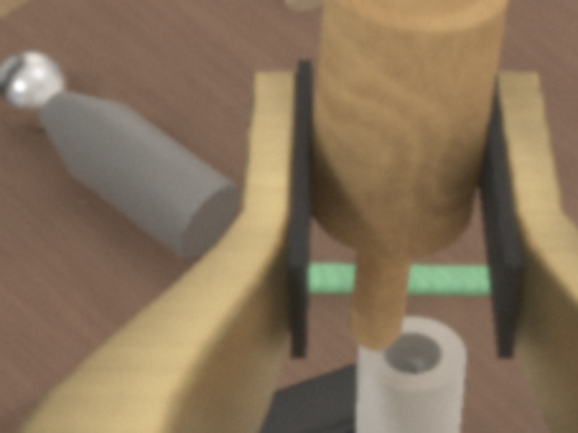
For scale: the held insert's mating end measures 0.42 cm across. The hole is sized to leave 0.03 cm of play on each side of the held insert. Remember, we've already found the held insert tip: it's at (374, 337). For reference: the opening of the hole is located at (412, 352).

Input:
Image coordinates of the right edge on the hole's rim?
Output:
(442, 354)

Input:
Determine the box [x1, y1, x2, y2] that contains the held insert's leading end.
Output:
[355, 324, 392, 350]

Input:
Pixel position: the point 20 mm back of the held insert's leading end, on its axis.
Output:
(398, 134)

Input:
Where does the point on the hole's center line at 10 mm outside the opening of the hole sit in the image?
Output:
(417, 254)

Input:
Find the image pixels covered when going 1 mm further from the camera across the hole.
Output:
8.9

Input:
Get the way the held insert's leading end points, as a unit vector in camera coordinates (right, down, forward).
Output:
[-0.08, 0.79, 0.61]

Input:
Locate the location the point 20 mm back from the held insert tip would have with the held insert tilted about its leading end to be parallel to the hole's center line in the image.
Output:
(381, 127)

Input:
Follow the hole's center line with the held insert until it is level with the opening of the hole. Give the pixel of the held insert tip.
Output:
(373, 348)

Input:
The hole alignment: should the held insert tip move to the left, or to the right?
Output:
Right

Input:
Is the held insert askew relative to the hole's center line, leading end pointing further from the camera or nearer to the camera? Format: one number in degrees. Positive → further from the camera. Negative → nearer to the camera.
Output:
1.8

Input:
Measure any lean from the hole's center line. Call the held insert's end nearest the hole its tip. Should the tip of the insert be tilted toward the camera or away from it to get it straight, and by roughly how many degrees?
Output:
Toward the camera, 1.8°

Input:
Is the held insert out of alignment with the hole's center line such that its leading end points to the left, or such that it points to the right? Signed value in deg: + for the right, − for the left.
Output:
-3.5

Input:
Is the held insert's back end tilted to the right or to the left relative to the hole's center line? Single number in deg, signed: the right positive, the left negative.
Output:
3.5

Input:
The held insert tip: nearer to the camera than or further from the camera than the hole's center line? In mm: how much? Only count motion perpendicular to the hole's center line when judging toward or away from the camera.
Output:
0 mm

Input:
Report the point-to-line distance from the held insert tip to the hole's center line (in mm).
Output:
3 mm
